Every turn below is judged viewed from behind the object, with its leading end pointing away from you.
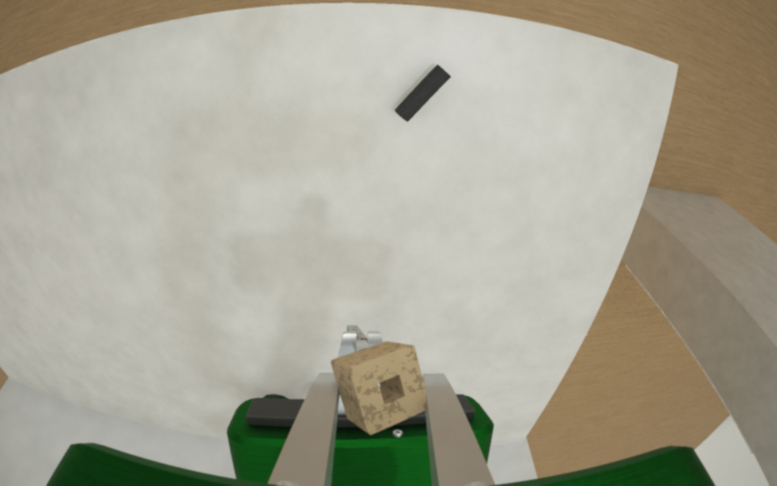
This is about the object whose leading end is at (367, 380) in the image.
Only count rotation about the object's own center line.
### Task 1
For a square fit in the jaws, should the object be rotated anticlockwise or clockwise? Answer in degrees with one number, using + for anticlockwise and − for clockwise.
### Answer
-16
